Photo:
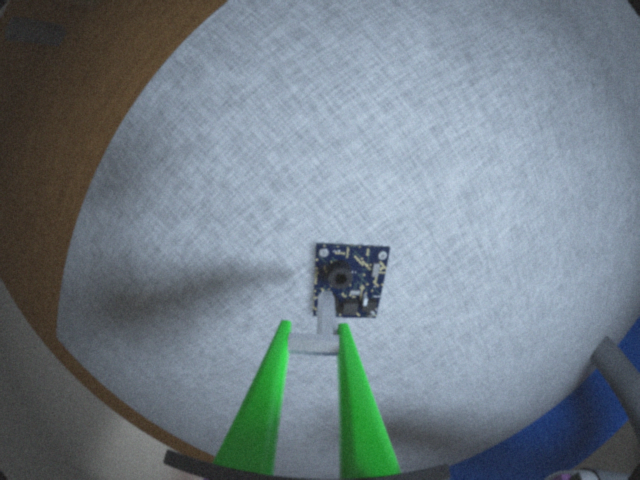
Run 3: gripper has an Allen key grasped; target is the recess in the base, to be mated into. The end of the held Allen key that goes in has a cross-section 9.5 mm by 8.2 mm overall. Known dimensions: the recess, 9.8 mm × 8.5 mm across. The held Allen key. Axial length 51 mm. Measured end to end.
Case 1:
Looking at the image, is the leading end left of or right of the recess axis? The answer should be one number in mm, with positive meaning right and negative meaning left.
-9.6

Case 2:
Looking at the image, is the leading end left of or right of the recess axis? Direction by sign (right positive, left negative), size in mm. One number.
-9.6

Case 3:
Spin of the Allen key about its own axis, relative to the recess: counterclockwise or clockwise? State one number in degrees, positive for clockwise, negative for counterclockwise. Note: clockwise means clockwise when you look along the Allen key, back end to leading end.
0

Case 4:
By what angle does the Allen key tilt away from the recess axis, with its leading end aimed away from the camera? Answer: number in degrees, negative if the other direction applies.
9

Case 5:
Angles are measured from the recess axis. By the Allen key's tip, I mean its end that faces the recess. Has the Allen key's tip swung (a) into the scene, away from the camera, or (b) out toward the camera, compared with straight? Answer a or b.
a

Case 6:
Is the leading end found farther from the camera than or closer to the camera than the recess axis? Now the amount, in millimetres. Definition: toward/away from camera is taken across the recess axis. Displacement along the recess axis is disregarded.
1.6 mm closer

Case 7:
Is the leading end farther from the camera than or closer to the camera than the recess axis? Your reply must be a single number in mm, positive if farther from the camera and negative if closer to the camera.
-1.6

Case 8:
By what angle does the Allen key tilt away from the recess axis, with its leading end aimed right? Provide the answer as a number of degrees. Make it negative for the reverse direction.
-1

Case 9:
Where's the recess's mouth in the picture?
(340, 279)

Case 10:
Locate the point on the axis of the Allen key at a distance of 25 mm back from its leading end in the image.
(326, 319)

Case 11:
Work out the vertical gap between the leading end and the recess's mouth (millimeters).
21.5

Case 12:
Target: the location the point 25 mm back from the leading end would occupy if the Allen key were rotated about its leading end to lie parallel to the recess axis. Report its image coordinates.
(326, 325)

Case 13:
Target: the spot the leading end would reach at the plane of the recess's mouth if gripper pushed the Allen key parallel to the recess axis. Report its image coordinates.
(326, 277)

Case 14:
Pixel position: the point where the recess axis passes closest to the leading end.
(342, 297)

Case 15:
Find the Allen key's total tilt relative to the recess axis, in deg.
9
